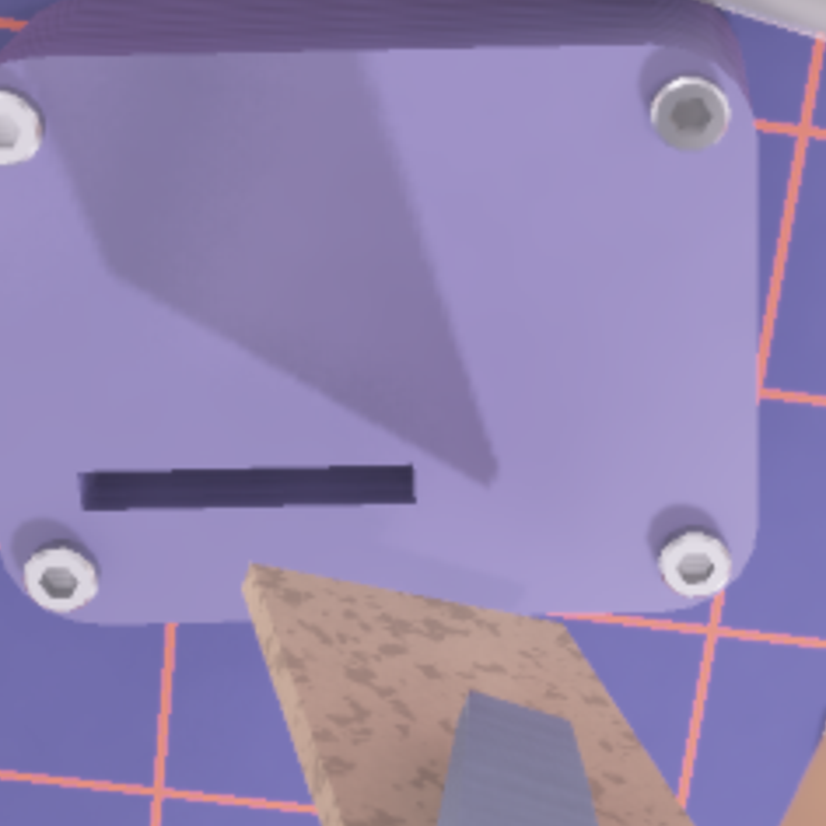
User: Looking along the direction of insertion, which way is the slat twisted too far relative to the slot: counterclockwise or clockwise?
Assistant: clockwise
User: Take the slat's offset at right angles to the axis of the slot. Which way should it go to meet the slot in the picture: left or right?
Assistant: Left
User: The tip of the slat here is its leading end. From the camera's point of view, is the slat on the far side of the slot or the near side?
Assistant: The far side
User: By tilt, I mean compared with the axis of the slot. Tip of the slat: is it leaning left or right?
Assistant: Left.
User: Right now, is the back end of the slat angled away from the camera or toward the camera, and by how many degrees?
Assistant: Toward the camera, 10.6 degrees
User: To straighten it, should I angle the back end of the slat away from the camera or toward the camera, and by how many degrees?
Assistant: Away from the camera, 10.6 degrees
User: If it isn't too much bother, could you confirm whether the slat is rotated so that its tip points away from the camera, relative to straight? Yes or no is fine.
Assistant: Yes
